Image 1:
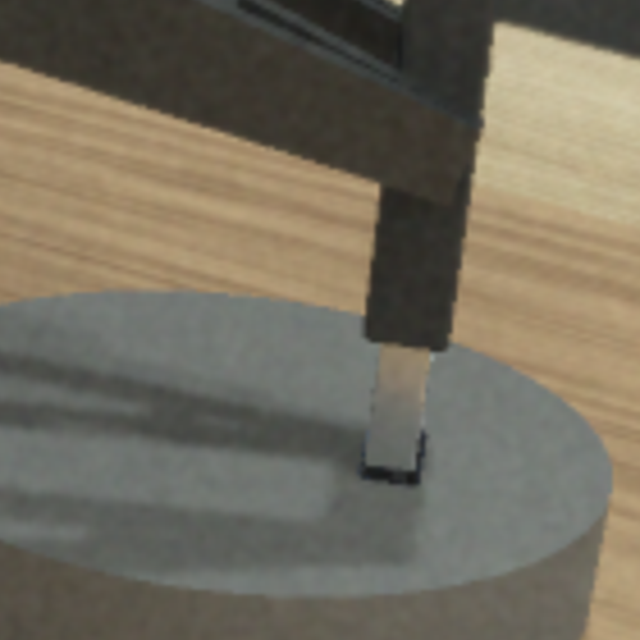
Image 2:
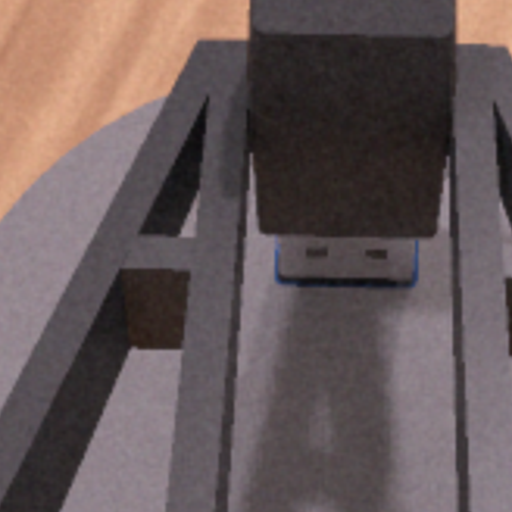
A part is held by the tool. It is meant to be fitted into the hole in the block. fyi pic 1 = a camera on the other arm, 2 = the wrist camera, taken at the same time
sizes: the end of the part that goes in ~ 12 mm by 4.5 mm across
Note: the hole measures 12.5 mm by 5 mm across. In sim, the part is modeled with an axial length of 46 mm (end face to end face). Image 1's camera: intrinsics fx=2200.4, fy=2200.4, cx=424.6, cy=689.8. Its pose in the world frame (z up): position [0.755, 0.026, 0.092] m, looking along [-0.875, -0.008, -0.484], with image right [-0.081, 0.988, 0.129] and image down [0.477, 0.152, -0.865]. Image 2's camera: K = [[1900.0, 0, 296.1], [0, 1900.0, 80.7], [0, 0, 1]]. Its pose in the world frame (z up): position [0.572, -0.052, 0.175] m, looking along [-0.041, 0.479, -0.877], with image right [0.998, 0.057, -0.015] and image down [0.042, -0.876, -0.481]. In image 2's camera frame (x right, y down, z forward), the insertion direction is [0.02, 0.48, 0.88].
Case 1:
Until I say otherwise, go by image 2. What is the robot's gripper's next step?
It's lined up and straight, so guide it straight in.
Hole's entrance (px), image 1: (393,454)
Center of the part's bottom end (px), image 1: (393,444)
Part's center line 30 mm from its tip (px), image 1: (437,116)
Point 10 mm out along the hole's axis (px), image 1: (406,351)
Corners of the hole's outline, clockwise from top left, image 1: (371,425), (424,432), (416,485), (360,477)
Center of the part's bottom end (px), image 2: (346,255)
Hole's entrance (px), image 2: (346,259)
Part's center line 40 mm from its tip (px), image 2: (352,36)
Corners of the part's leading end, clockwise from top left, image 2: (281,231), (412,234), (412,280), (279,277)
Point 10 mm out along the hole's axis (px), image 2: (347,213)
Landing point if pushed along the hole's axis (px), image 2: (346,260)
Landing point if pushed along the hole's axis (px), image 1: (392,454)
